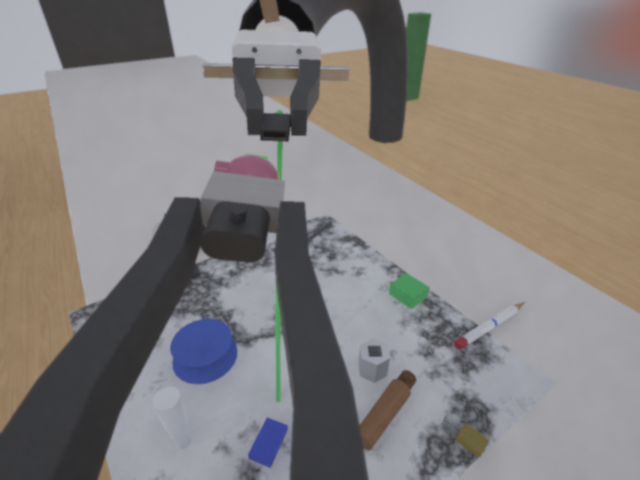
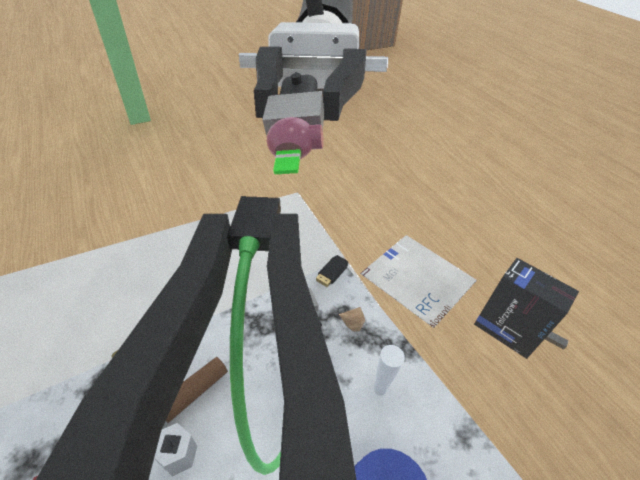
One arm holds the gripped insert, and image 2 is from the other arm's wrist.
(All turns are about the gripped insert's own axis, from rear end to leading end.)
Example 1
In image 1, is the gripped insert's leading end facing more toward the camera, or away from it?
Away
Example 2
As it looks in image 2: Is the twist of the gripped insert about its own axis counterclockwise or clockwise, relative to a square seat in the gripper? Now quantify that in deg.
Counterclockwise, 7 degrees
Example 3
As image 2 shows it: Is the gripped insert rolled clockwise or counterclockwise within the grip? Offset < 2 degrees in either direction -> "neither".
Counterclockwise
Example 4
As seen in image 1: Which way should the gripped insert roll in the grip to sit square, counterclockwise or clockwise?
Counterclockwise
